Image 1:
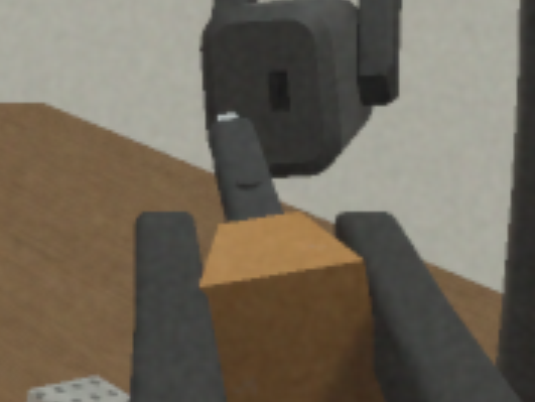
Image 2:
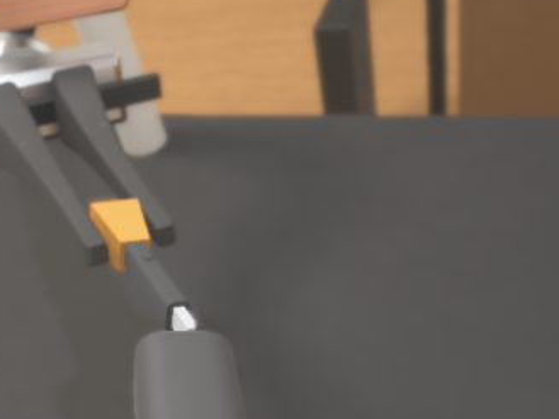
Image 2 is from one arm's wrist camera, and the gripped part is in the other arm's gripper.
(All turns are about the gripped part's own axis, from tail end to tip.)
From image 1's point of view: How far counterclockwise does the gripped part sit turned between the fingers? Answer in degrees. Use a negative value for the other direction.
9
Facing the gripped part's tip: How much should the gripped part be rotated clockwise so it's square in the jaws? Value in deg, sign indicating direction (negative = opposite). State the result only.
-9
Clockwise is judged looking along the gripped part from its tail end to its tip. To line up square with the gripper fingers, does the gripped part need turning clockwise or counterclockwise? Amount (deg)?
9° clockwise
